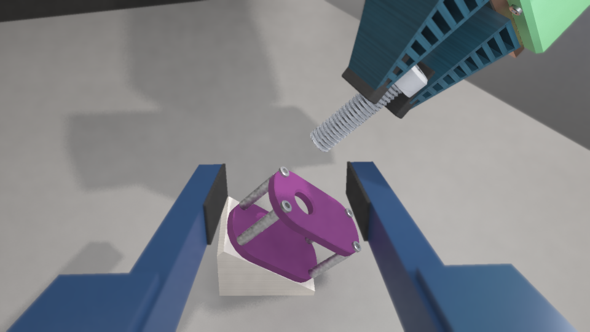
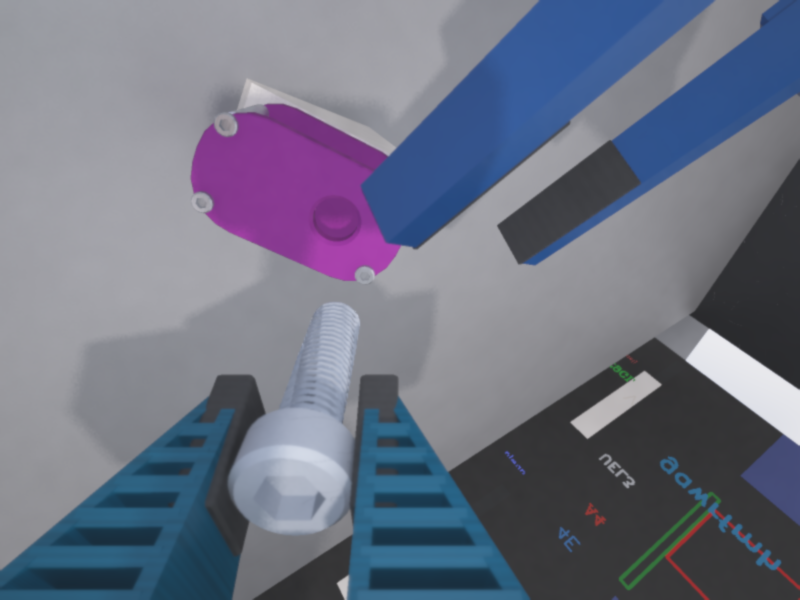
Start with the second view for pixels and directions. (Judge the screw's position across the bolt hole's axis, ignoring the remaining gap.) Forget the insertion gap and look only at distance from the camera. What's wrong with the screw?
Too far from the camera.

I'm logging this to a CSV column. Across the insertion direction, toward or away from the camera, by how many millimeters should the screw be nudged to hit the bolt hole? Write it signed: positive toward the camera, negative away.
18

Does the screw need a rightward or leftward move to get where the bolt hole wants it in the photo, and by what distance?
Leftward, 8 mm
